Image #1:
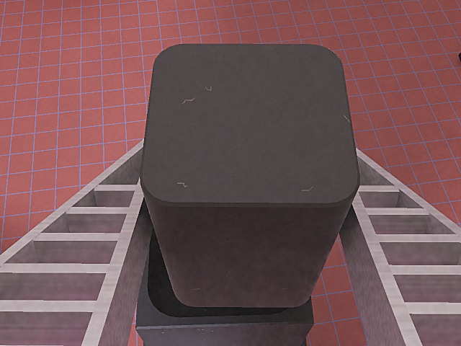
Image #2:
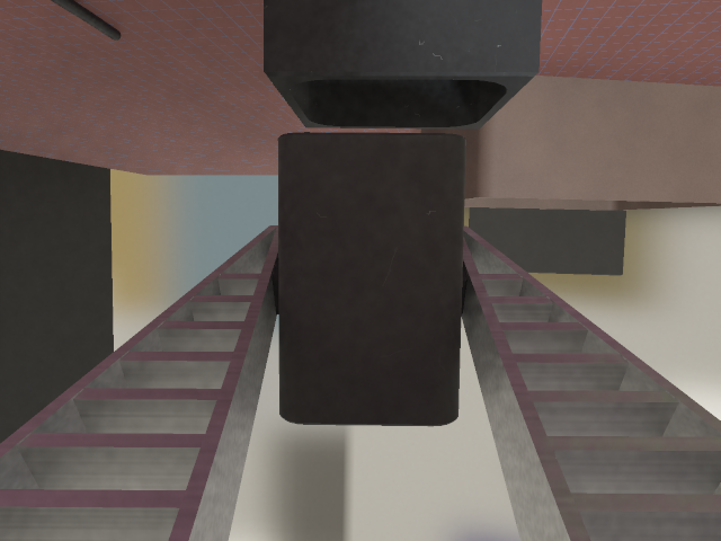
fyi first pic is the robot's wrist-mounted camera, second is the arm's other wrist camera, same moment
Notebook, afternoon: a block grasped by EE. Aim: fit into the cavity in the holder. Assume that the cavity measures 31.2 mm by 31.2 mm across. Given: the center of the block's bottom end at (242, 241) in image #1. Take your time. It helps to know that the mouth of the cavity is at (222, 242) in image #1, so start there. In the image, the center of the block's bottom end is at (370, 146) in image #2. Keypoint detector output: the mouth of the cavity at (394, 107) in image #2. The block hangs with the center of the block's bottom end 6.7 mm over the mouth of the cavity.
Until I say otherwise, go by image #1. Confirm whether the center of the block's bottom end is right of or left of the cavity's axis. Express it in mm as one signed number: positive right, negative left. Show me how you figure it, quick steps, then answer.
Leading end at (242, 241), cavity at (222, 242)
Gap along the axis ≈ 6.7 mm
Pushed straight in, it lands at (241, 254)
Its miss has a component of 18.9 px right
Scale that way ≈ 4.71 px/mm
Offset = 18.9 / 4.71 = 4.0 mm
Answer: 4.0
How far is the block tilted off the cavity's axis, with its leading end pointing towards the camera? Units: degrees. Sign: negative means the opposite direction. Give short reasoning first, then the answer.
Leading end at (242, 241)
30 mm back along its center line: (246, 158)
If it were straight, that would be at (248, 160)
The difference has a component of 2.0 px farther from the camera
At about 5.75 px/mm, that's 2.0 / 5.75 = 0.3 mm
Its tail end leans asin(0.3 / 30) = 1° that way, so its leading end points closer to the camera
Answer: 1
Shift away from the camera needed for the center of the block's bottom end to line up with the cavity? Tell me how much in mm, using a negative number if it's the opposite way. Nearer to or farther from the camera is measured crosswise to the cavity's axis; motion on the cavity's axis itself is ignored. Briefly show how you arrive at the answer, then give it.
Image #1: leading end at (242, 241), cavity at (222, 242)
Image #2: leading end at (370, 146), cavity at (394, 107)
Let g be the gap along the axis, d the offset away from image #1's camera, and s the offset to the right in image #1
s ≈ 4.0 mm
In image #1 it looks 0.1 mm out along the axis: 0.39 g + 0.92 d - 0.04 s = 0.1
In image #2 it looks 5.9 mm out along the axis: 0.97 g + 0.23 d - 0.02 s = 5.9
Solving: g = 6.8 mm, d = -2.6 mm
Answer: 2.6
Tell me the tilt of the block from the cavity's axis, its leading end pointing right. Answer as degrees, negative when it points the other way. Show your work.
Leading end at (242, 241)
30 mm back along its center line: (246, 158)
If it were straight, that would be at (248, 160)
The difference has a component of 1.8 px left
At about 6.82 px/mm, that's 1.8 / 6.82 = 0.3 mm
Its tail end leans asin(0.3 / 30) = 1° that way, so its leading end points right
Answer: 1
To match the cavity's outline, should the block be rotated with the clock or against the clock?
against
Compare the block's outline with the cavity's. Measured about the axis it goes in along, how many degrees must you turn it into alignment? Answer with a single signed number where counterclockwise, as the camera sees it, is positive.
+2 degrees
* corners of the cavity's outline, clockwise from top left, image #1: (153, 180), (288, 177), (303, 313), (145, 318)
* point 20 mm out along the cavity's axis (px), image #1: (222, 198)
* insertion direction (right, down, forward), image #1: [-0.01, 0.52, 0.86]
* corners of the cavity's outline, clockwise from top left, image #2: (281, 79), (519, 79), (472, 127), (312, 126)
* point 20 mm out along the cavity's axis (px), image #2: (392, 230)
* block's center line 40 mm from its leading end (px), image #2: (367, 391)
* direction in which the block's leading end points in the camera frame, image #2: [0.01, -1.00, -0.09]
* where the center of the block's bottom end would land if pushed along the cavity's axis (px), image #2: (371, 103)
